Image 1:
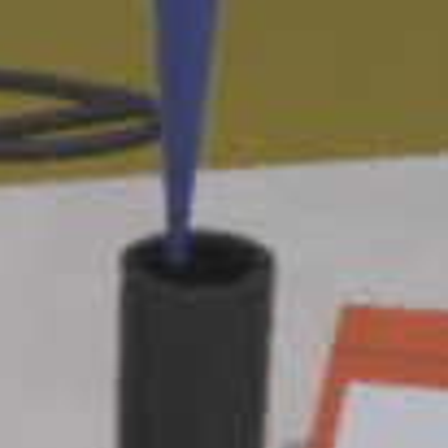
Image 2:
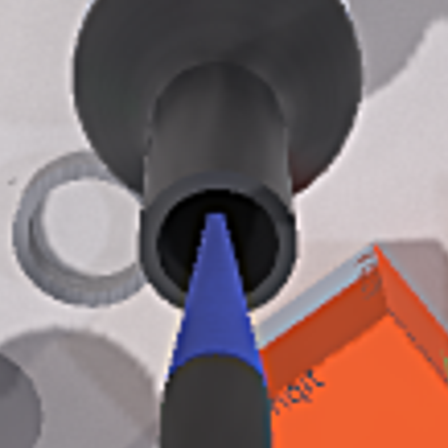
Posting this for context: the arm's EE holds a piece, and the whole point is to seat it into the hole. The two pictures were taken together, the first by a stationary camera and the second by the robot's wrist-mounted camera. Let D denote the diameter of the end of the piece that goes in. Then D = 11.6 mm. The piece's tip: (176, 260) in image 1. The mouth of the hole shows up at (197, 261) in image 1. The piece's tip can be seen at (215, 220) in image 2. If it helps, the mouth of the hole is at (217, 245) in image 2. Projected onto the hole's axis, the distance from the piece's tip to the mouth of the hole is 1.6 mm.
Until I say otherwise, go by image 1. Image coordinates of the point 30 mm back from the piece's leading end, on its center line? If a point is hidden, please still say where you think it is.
(183, 58)

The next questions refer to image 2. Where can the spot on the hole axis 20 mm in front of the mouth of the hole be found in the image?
(217, 303)

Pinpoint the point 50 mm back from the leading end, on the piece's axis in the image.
(215, 382)

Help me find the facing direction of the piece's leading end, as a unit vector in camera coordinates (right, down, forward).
[0.00, -0.55, 0.84]

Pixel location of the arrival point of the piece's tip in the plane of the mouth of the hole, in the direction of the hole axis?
(215, 216)

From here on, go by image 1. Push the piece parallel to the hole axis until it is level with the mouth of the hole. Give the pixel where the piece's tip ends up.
(176, 271)

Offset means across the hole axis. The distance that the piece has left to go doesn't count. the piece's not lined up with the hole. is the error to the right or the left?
to the left

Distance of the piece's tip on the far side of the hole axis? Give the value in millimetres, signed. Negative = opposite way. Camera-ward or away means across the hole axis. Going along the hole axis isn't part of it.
-3

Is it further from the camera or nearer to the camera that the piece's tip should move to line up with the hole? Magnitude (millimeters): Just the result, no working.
Further, 3 mm

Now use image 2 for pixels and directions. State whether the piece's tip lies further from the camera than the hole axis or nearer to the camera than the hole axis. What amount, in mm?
Nearer, 4 mm
